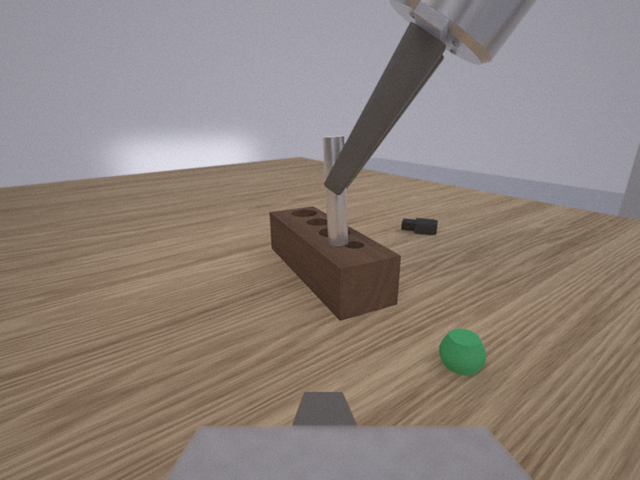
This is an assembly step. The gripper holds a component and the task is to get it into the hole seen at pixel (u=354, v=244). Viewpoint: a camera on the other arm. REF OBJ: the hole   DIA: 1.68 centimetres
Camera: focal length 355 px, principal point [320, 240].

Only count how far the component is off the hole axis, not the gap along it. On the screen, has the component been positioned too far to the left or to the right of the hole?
It has been positioned too far to the left.
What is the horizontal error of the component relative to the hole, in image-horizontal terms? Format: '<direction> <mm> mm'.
left 13.0 mm
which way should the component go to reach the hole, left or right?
right
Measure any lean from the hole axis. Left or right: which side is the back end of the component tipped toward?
Left
